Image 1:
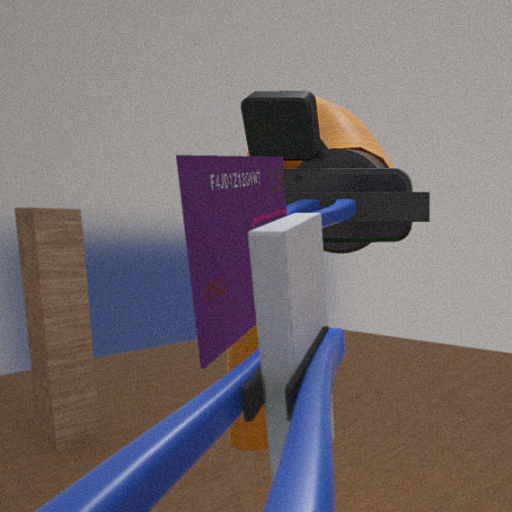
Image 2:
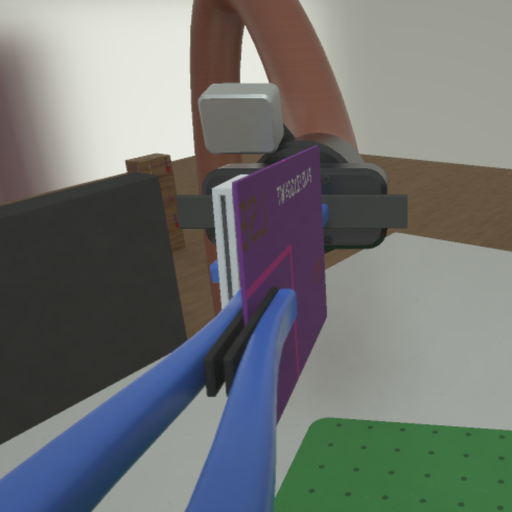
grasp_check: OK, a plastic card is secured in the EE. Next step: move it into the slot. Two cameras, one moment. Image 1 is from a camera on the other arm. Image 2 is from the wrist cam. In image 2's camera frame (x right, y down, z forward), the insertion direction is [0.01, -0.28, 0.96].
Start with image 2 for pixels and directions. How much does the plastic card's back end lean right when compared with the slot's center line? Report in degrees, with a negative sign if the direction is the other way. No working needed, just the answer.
-2
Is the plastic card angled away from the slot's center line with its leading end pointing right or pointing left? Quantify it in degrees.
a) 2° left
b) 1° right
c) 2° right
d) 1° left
c
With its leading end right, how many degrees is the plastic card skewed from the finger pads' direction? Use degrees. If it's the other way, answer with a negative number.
2
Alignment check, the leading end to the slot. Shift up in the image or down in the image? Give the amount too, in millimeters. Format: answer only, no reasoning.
down, 16.0 mm
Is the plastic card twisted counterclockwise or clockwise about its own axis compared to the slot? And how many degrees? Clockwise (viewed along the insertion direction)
counterclockwise, 1°
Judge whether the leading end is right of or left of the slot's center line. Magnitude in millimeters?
right, 30.8 mm
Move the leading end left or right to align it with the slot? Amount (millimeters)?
left, 30.8 mm
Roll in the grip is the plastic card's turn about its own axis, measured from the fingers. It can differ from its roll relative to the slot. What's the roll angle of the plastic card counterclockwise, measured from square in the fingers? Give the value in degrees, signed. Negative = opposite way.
1
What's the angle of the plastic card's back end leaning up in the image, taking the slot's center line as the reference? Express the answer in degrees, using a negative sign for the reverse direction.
0
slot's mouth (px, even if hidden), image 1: [315, 331]
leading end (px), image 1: [190, 267]
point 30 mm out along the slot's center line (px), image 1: [334, 302]
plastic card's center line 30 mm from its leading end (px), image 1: [234, 249]
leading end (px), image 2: [322, 233]
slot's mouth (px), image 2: [229, 281]
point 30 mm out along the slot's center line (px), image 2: [200, 311]
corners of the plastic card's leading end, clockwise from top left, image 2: [316, 149], [319, 149], [327, 312], [324, 312]
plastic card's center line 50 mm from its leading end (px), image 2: [288, 277]
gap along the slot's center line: 2.8 mm
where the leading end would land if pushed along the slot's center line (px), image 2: [323, 232]
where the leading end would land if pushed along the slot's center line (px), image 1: [185, 270]
